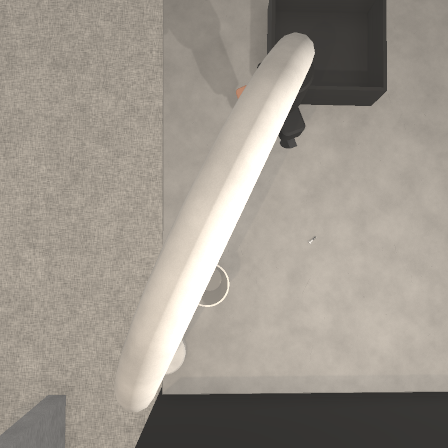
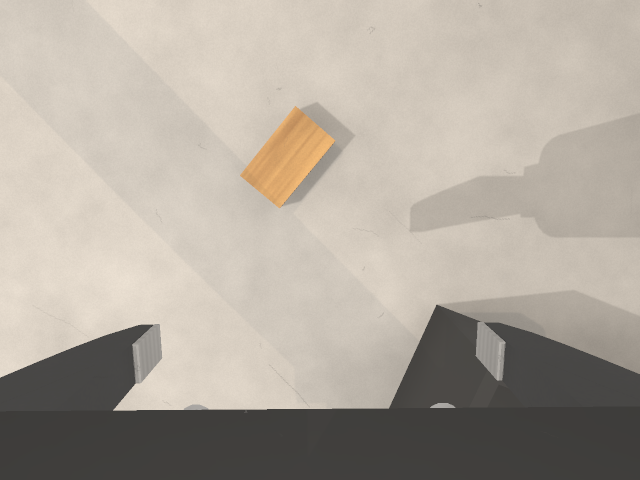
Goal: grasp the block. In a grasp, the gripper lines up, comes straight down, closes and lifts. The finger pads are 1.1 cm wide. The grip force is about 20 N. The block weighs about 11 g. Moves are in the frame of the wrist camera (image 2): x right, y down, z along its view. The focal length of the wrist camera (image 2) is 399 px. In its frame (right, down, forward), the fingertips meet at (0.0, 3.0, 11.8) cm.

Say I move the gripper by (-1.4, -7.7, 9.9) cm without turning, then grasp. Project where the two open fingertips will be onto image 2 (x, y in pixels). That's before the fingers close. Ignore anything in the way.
(208, 153) and (379, 152)

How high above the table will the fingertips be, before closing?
0.7 cm

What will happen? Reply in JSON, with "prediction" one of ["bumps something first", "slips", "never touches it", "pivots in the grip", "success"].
{"prediction": "success"}

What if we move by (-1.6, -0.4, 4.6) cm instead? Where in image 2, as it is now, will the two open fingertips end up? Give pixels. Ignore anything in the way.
(168, 301) and (394, 300)

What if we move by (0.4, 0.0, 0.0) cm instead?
(174, 340) and (489, 338)

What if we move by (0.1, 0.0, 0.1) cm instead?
(165, 339) and (476, 337)
